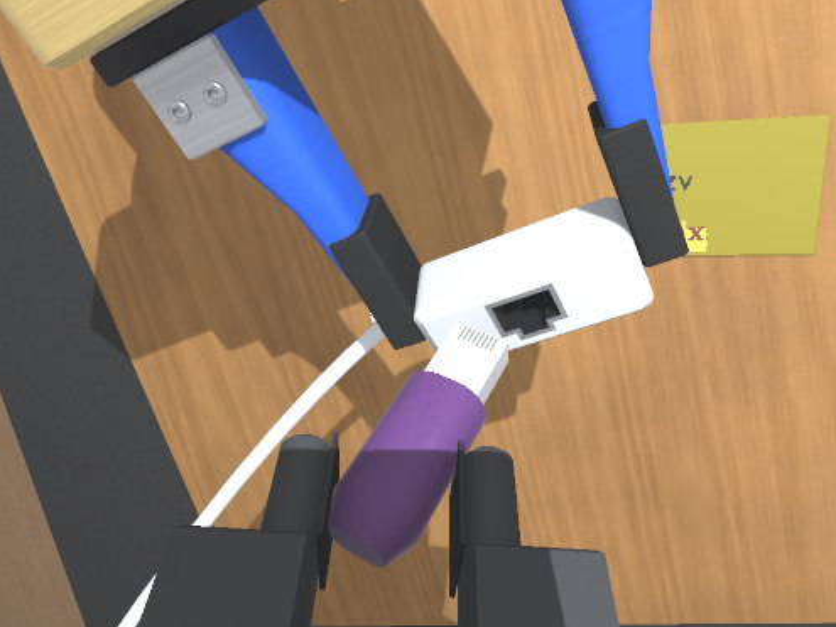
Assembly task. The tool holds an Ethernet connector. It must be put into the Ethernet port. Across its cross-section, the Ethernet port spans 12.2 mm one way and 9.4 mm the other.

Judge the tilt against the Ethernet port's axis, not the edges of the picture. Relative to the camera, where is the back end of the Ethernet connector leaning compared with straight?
Away from the camera
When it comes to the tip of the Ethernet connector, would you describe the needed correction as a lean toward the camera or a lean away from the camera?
Away
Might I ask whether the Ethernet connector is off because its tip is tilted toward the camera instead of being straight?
Yes
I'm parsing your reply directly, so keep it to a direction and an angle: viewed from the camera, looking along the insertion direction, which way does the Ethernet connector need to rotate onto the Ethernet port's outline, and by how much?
counterclockwise 25.3°
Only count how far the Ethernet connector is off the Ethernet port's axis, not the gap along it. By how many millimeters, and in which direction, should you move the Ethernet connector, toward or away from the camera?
5.0 mm toward the camera
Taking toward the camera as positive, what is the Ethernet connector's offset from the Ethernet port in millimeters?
-5.0 mm
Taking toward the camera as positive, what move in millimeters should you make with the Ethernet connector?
5.0 mm
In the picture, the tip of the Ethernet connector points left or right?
right
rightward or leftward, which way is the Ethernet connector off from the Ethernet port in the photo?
leftward
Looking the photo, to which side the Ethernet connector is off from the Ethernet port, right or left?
Left
